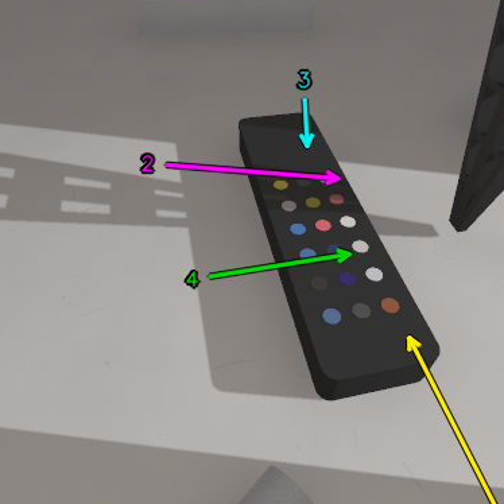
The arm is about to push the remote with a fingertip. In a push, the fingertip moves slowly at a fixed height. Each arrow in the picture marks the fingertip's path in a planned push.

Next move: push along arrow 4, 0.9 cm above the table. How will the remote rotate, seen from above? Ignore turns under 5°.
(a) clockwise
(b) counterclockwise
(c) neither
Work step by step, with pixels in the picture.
The push goes from (210, 276) to (349, 254).
In the picture, it goes mostly right.
The center of mass is at (313, 221).
The push's line passes below the center of mass.
Pushing right, below the center of mass, turns it counterclockwise.
Answer: b
